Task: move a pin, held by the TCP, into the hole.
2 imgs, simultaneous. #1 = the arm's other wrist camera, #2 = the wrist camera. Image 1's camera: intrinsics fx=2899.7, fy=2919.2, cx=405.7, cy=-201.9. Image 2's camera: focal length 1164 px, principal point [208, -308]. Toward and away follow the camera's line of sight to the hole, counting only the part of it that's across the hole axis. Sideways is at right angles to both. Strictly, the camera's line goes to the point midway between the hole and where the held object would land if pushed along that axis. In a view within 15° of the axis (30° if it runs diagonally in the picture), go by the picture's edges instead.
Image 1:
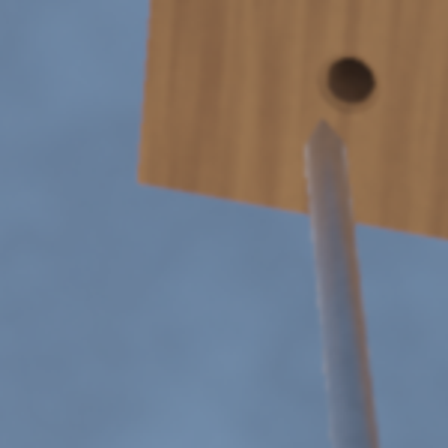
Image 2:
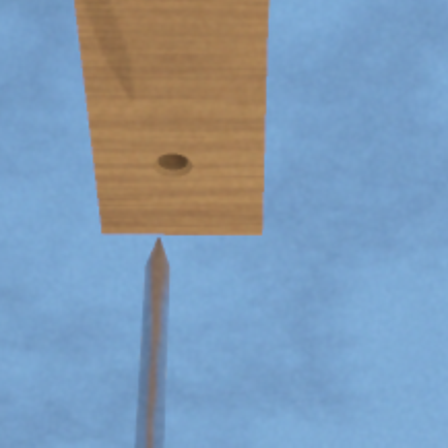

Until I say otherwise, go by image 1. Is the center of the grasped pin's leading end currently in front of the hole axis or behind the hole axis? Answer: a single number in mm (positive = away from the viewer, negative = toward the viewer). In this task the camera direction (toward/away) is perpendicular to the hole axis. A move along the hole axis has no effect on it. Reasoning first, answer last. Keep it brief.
Image 1: leading end at [322, 121], hole at [349, 83]
Image 2: leading end at [158, 238], hole at [172, 165]
Let g be the gap along the axis, d the offset away from image 1's camera, and s the offset to the right in image 1
s ≈ -0.3 mm
In image 1 it looks 2.5 mm out along the axis: 0.45 g + 0.89 d = 2.5
In image 2 it looks 6.2 mm out along the axis: 0.84 g + 0.16 d - 0.51 s = 6.2
Solving: g = 7.4 mm, d = -0.9 mm
=> -0.9
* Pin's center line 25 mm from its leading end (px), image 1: [348, 367]
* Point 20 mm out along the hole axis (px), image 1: [265, 239]
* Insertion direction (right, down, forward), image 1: [0.20, -0.31, 0.93]
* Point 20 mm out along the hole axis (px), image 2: [162, 387]
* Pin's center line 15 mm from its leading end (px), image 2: [152, 386]
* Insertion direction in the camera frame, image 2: [0.02, -0.58, 0.82]
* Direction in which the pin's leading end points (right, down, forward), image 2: [0.00, -0.33, 0.94]
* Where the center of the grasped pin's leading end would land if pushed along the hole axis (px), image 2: [162, 165]
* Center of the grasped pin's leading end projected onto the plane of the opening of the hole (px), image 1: [350, 68]

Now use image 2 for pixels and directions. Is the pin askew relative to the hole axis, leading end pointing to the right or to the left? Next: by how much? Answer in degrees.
0°
